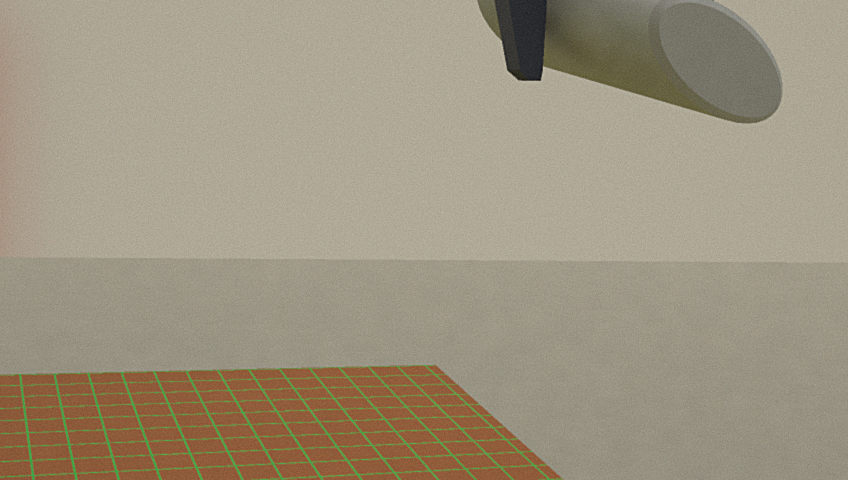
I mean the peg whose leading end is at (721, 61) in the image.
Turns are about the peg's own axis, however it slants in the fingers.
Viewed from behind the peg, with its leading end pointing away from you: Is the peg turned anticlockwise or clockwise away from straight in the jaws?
anticlockwise
